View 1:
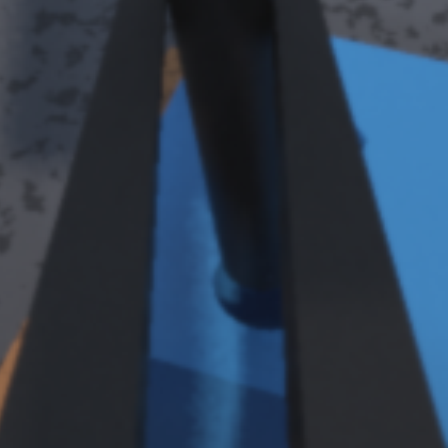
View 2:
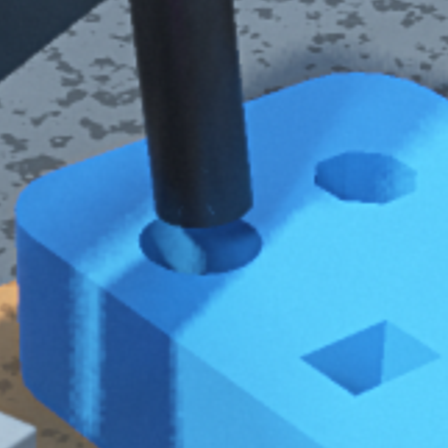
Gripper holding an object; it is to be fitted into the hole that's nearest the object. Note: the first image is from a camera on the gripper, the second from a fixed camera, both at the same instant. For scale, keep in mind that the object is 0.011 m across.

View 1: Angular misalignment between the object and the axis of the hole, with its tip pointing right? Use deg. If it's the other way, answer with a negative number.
8
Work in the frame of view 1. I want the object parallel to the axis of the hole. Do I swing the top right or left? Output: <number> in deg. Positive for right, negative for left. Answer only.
8
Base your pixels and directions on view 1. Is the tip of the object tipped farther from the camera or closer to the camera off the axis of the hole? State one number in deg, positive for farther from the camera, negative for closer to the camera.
1
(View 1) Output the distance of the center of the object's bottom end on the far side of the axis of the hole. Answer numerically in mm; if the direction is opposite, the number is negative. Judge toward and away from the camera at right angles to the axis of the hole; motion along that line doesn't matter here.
1.4
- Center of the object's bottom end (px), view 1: (265, 253)
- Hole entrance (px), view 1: (269, 282)
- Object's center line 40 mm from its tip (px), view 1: (221, 12)
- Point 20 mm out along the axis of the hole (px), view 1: (272, 170)
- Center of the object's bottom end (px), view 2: (204, 205)
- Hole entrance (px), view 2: (200, 241)
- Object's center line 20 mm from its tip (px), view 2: (185, 34)
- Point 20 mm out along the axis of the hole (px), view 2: (204, 78)
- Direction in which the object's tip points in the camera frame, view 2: [0.08, 0.80, 0.59]
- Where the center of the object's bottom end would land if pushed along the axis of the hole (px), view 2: (203, 234)
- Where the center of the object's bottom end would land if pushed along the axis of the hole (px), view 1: (264, 273)
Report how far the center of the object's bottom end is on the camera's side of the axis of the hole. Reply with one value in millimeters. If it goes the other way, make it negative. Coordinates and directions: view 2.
-1.5
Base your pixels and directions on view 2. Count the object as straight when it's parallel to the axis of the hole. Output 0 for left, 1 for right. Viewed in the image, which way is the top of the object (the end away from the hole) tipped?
0
